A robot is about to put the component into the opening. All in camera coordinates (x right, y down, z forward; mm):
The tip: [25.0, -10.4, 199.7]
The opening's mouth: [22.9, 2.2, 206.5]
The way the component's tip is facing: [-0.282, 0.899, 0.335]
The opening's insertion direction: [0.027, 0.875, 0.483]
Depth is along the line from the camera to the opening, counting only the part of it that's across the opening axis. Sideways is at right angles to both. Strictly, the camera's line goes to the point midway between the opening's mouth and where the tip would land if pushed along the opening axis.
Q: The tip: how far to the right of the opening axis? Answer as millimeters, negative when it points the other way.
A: 2
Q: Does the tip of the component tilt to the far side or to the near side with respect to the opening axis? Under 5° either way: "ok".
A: near side
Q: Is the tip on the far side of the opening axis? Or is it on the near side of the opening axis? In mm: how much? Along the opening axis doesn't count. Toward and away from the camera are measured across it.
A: 0 mm
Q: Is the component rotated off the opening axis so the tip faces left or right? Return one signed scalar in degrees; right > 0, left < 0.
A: -17
